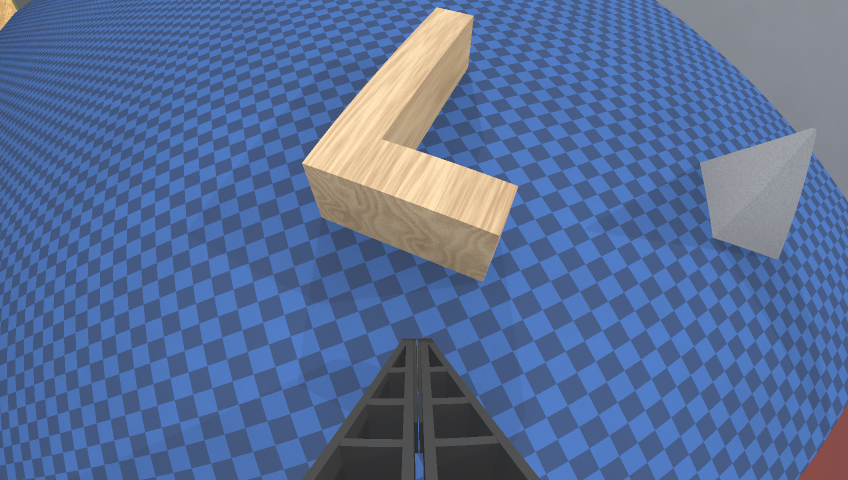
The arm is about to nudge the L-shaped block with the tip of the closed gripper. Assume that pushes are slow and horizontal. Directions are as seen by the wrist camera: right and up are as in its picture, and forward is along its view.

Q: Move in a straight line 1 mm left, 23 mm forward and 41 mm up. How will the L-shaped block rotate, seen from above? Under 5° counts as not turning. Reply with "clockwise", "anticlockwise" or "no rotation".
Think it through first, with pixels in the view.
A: The push goes from (417, 353) to (416, 219).
In the view, it goes mostly up.
The center of mass is at (412, 127). Projected to the push's height, it's at (412, 140).
The push's line passes through the center of mass.
Pushing up, through the center of mass, slides it with almost no turn.
Answer: no rotation

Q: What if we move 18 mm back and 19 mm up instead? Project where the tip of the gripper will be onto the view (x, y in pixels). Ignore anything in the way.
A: (415, 301)
